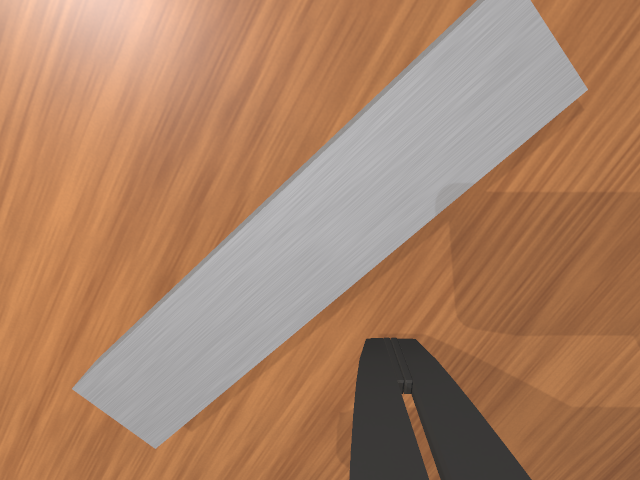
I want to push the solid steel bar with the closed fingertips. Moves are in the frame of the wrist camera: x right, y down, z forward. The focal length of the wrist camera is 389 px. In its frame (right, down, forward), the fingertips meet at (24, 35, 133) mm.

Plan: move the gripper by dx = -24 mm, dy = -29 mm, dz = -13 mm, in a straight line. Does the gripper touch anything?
Yes

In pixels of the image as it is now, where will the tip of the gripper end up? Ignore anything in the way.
(318, 260)
